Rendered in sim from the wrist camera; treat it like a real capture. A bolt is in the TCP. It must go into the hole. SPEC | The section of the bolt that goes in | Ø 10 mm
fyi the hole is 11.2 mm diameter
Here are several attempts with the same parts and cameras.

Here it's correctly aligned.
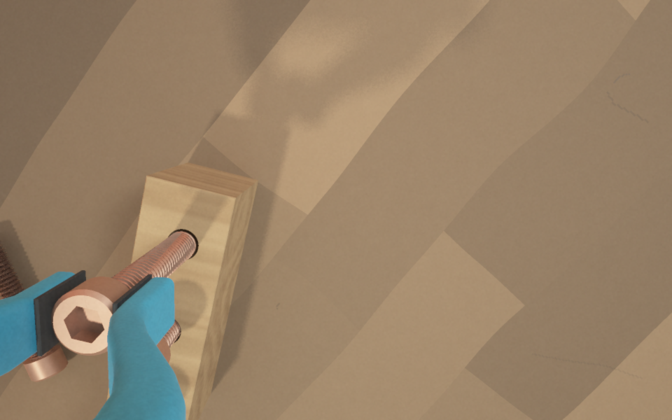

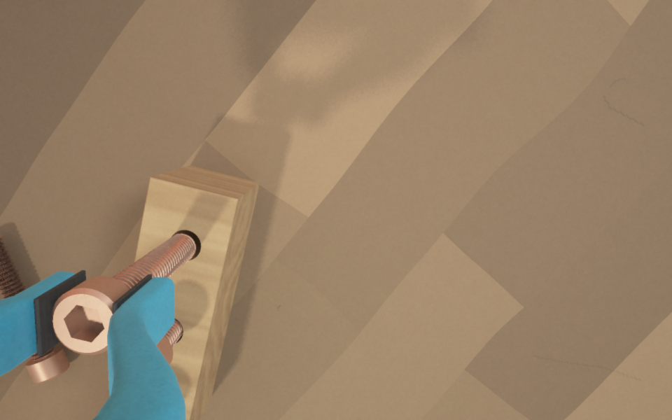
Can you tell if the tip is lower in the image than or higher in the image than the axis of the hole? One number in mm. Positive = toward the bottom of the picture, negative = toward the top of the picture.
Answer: 0.0

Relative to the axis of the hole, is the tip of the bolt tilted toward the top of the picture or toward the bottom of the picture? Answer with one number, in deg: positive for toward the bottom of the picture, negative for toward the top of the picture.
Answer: 0

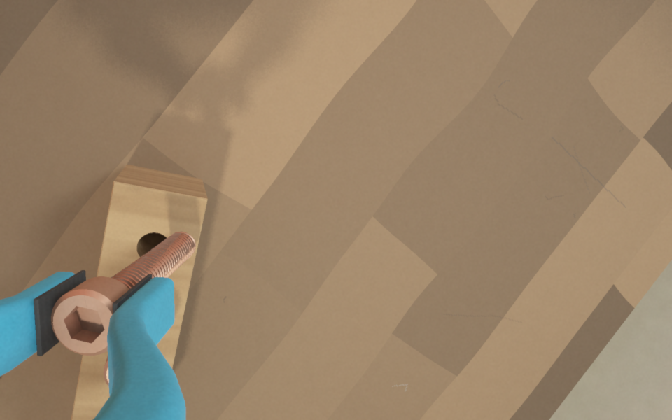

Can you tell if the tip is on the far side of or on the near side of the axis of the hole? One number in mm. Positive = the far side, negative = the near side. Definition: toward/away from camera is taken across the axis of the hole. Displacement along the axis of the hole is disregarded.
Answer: -2.9

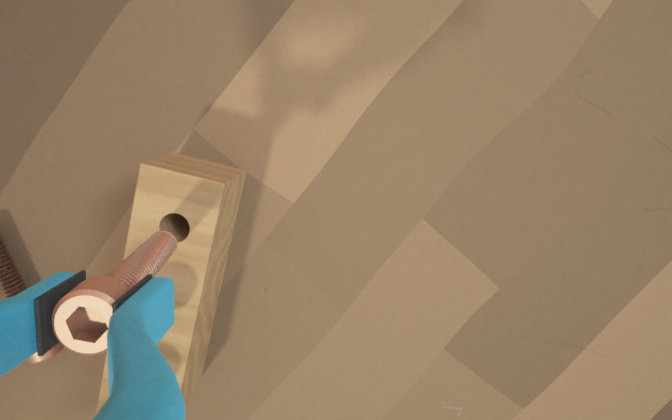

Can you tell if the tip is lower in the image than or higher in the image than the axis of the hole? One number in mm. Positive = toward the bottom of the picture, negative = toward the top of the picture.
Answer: +2.9

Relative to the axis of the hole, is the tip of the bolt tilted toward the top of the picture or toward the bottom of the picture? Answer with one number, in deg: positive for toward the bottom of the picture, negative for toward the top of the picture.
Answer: -1

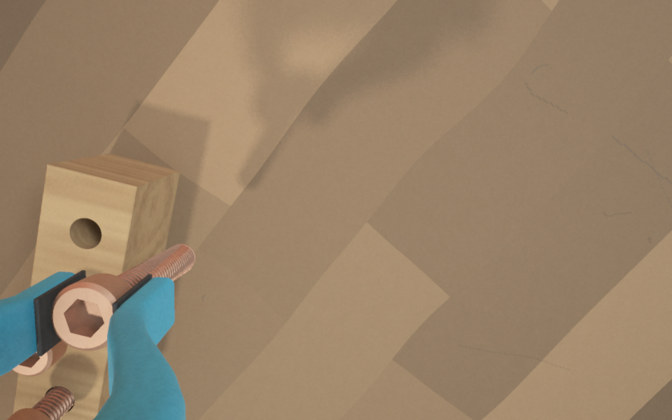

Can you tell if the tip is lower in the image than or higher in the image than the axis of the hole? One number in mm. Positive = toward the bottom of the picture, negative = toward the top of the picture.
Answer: +8.3

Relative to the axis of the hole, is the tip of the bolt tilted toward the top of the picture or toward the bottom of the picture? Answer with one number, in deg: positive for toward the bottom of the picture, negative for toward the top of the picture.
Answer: +5

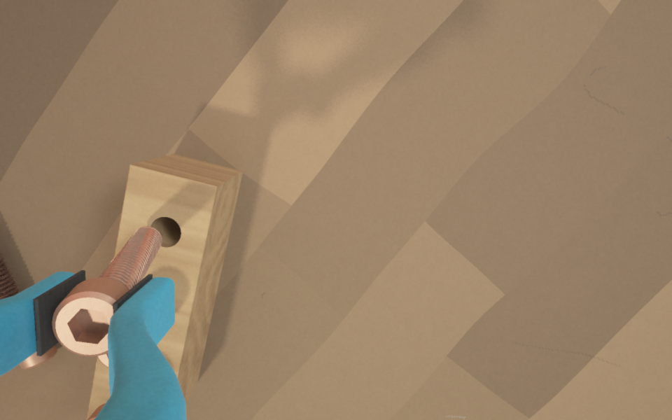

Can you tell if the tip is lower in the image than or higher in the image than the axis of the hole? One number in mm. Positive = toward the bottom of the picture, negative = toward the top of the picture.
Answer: +1.1

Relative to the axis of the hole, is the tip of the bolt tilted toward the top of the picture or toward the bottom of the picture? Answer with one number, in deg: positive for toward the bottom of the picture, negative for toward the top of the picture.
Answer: -2

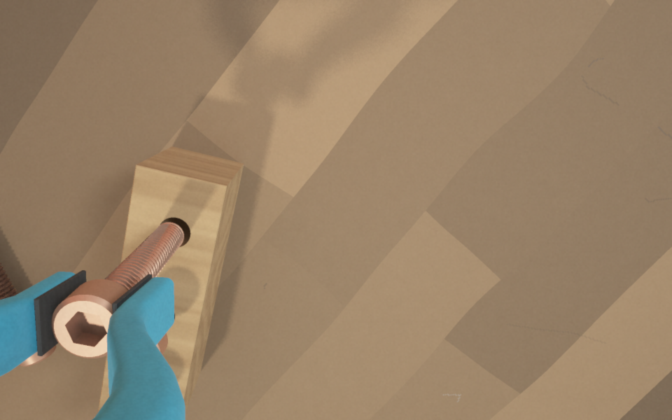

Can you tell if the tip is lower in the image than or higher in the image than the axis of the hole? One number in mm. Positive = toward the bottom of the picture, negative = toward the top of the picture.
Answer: 0.0

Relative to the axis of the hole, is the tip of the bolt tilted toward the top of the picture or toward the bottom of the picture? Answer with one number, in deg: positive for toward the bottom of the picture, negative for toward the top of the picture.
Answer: 0

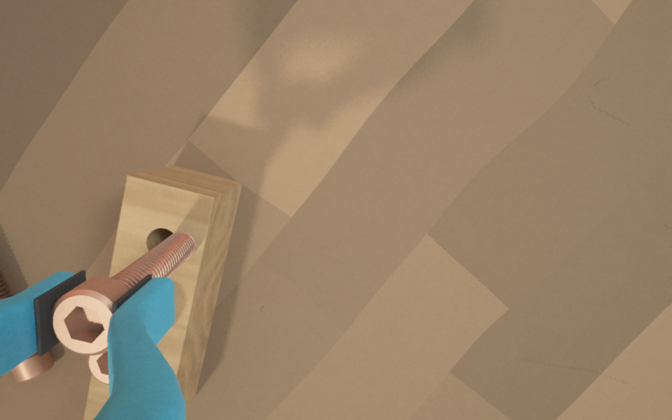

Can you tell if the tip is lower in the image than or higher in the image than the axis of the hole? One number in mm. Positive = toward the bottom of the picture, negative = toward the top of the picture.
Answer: -0.2

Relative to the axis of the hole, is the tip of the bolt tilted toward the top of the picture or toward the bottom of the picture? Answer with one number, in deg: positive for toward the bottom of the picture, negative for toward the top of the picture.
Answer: -1
